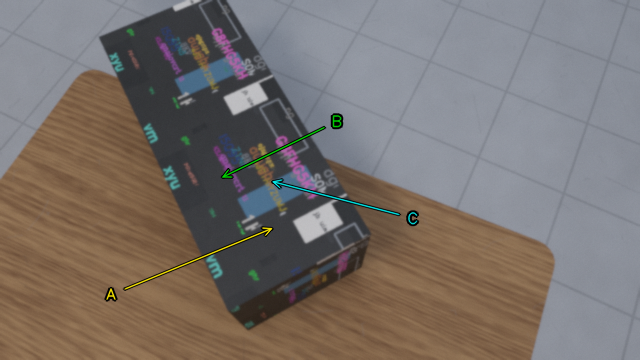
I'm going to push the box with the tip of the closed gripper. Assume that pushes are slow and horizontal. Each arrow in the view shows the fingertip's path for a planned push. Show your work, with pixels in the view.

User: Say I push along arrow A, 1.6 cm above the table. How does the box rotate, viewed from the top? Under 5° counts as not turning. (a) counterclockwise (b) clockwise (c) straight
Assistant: Center of mass: (233, 154)
Path: (124, 289) to (271, 228)
Looking along the push, its line passes 4.5 cm right of the center of mass.
Pushing on the right turns it counterclockwise.
Answer: a
